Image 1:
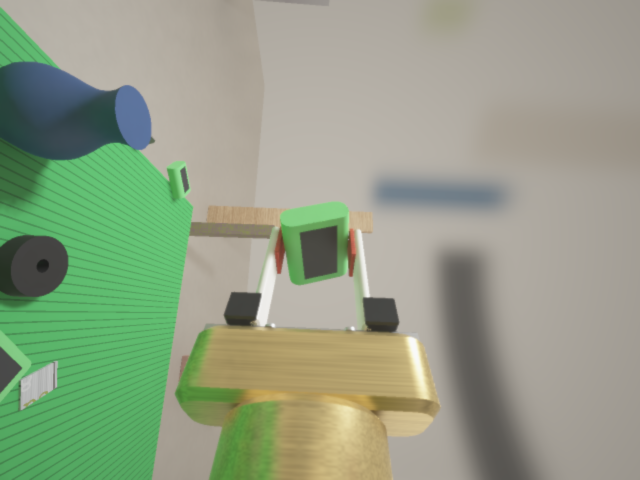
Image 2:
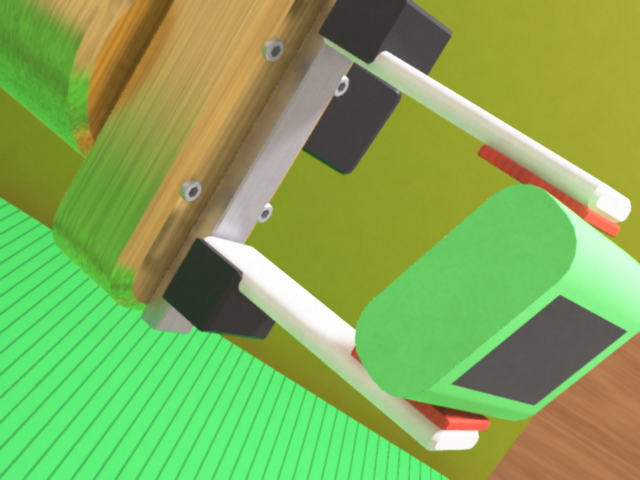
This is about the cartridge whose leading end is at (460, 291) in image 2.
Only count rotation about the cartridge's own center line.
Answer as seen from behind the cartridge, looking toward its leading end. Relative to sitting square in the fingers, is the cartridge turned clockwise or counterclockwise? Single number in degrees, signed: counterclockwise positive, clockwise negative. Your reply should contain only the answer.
16
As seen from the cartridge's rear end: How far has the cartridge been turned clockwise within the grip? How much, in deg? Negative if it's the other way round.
-16
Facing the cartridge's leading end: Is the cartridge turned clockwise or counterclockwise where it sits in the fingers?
Clockwise
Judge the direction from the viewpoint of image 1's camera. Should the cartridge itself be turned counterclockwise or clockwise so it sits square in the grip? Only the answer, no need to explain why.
Clockwise
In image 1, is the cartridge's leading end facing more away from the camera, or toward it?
Away
